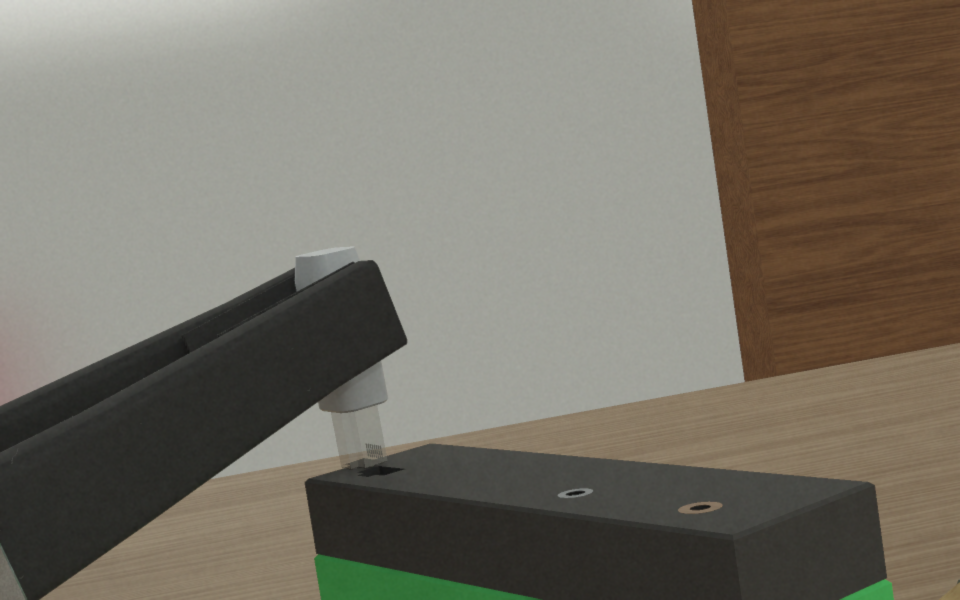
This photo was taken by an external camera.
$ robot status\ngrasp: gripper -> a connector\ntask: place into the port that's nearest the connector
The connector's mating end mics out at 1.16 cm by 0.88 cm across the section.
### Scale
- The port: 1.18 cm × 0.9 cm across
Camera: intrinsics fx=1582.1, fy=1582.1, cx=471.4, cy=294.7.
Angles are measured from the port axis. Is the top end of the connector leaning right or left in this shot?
Left.
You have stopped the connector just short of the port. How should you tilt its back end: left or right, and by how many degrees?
Right, 2°
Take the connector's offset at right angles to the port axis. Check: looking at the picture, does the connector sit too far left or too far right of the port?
Too far left
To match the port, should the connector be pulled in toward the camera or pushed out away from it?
Pulled in
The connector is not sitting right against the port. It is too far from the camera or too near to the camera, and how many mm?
Too far from the camera, by 11.6 mm.
